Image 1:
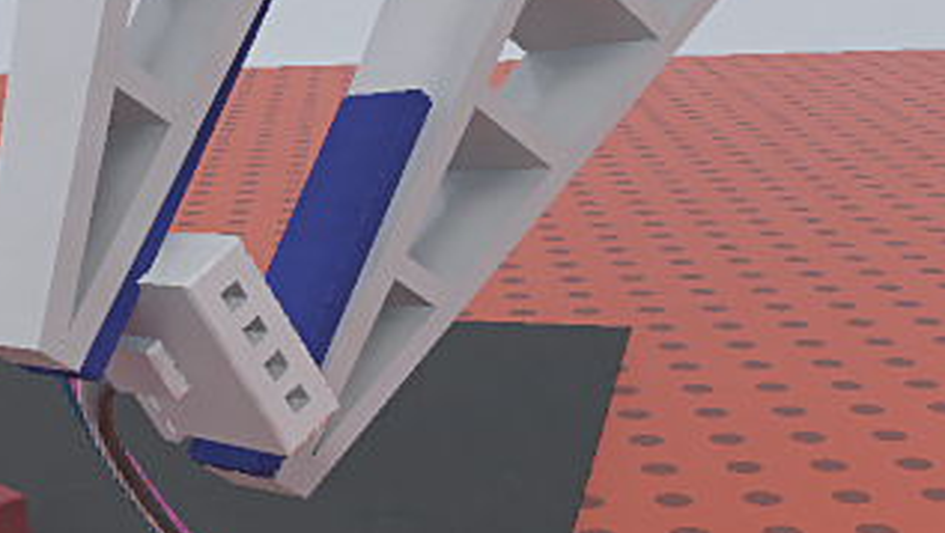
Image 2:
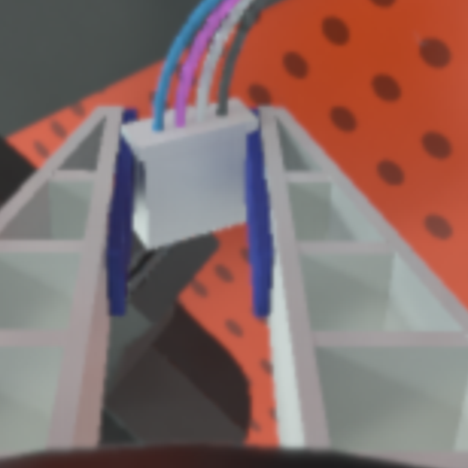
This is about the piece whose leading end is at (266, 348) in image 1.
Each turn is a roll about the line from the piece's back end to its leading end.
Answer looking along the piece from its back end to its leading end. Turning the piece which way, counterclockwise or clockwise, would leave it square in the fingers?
Clockwise
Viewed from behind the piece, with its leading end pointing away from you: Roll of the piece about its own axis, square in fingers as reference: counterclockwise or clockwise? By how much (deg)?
Counterclockwise, 25 degrees
